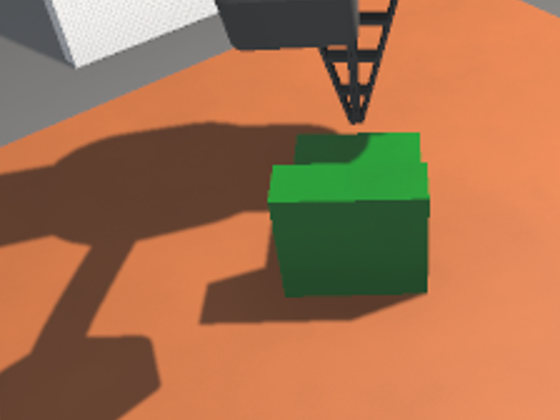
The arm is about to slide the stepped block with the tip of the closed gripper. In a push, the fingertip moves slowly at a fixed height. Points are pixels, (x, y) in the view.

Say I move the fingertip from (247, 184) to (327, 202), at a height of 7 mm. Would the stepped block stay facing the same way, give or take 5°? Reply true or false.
false
